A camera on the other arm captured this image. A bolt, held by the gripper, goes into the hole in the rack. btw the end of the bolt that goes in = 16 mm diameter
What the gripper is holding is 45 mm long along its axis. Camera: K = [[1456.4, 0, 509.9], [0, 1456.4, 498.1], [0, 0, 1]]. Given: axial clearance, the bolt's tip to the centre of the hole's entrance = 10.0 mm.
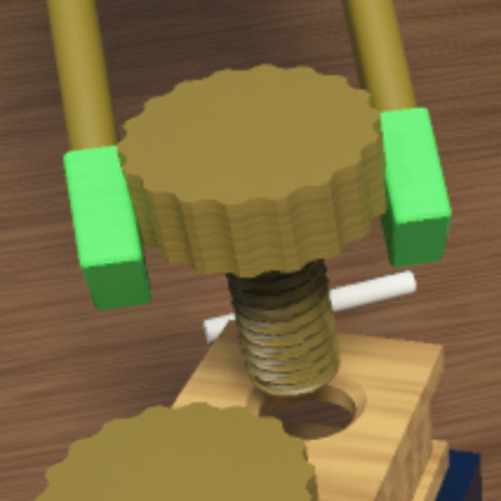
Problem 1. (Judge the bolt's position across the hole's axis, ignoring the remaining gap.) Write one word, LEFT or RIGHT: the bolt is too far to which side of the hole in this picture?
LEFT

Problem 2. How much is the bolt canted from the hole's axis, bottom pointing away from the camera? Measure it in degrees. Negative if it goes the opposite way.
4

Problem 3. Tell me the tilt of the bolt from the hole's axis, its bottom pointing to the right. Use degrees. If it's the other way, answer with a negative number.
3

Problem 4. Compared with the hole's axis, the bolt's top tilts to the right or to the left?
left

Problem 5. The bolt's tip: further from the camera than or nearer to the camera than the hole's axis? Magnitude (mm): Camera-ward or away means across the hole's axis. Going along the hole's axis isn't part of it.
nearer, 3.4 mm

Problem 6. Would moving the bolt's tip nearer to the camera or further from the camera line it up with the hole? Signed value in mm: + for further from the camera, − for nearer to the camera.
3.4
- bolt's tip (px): (294, 368)
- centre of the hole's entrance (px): (305, 403)
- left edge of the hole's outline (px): (256, 409)
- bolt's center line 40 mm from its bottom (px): (255, 159)
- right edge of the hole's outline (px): (354, 397)
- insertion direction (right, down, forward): [0.01, 0.75, 0.66]
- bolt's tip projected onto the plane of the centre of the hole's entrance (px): (300, 415)
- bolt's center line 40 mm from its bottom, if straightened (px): (265, 150)
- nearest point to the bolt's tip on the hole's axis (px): (299, 356)
